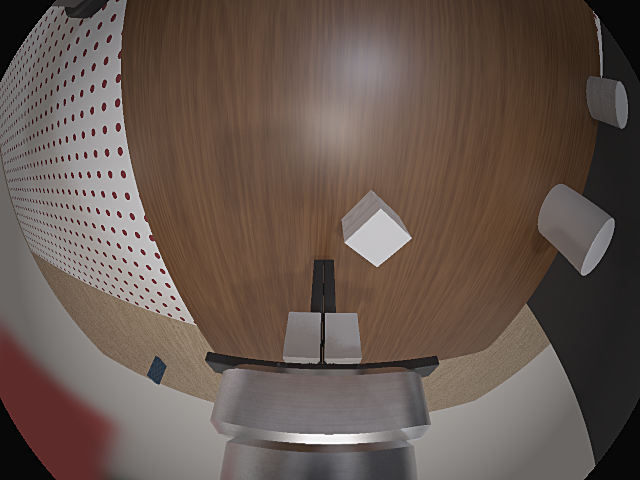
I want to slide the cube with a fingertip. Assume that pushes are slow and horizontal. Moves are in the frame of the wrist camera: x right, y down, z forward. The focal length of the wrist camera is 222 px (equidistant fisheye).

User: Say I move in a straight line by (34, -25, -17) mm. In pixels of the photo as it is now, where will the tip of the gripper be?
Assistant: (375, 232)

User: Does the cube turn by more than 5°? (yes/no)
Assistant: yes
